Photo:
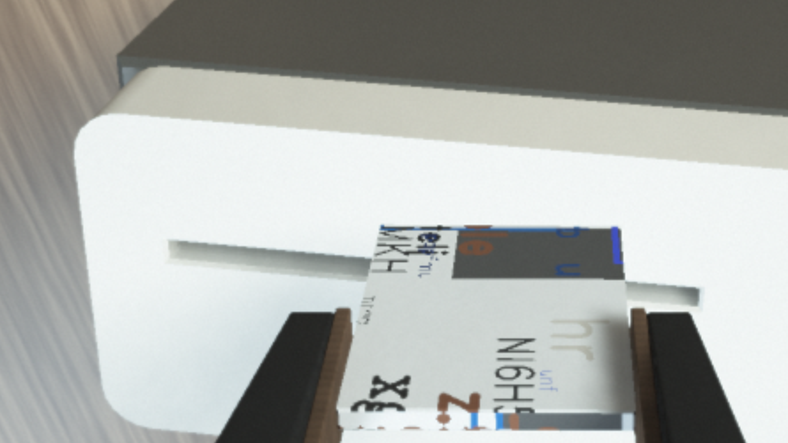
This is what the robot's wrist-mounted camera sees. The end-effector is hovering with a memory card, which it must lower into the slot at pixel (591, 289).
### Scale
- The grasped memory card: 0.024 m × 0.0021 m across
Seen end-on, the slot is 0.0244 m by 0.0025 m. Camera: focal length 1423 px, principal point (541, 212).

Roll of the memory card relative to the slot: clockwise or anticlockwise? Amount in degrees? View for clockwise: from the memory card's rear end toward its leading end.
Anticlockwise, 2 deg

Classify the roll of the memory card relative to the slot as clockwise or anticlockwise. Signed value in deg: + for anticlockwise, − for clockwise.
+2

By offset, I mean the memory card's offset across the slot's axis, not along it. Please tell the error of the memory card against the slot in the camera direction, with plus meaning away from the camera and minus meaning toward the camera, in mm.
-12.5 mm

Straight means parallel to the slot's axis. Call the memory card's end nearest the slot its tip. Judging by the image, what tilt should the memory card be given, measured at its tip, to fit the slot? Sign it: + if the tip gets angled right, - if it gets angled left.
6°

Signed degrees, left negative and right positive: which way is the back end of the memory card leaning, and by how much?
+6°

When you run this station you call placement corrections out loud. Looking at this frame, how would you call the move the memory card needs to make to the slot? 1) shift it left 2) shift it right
2

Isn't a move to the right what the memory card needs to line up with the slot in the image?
Yes
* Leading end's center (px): (500, 233)
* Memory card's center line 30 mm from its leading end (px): (487, 406)
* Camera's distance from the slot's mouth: 16.1 cm
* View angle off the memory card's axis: 28 deg
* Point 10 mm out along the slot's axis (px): (584, 336)
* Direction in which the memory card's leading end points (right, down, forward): [0.01, -0.46, 0.89]
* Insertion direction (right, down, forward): [0.11, -0.45, 0.88]
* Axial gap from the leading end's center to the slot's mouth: 14.3 mm
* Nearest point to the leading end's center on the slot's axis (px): (580, 358)
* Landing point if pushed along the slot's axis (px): (518, 172)
